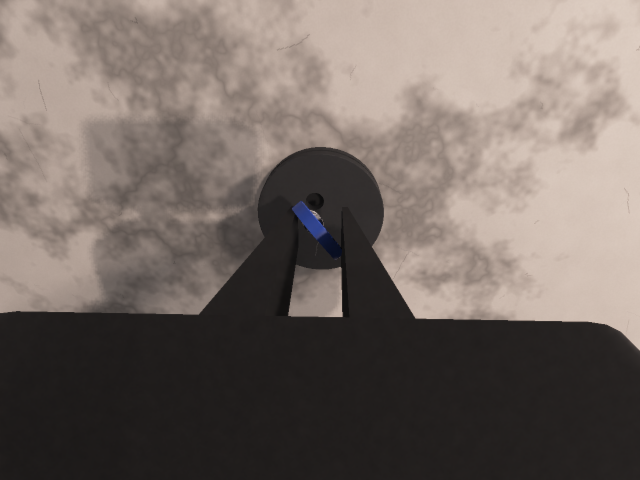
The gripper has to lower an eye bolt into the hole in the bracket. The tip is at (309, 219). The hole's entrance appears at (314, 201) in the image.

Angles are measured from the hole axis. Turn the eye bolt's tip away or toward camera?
toward
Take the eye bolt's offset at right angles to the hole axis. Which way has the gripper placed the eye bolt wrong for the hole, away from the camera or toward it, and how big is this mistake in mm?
Toward the camera, 1 mm.
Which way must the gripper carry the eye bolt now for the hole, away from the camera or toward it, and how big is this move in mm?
Away from the camera, 1 mm.
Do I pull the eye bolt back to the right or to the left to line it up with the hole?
right
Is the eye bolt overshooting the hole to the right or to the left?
left
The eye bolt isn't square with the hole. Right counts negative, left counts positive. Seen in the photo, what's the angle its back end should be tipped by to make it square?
12°
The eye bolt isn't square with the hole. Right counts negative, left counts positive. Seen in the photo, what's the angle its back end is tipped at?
-12°
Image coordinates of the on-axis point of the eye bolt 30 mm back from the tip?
(324, 238)
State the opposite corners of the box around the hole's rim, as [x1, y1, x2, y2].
[305, 192, 324, 209]
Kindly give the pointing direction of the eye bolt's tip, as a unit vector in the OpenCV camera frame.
[-0.21, -0.27, 0.94]
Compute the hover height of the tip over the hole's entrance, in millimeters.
23 mm
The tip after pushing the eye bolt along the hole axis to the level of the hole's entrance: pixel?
(312, 199)
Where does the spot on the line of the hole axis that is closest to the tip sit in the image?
(312, 221)
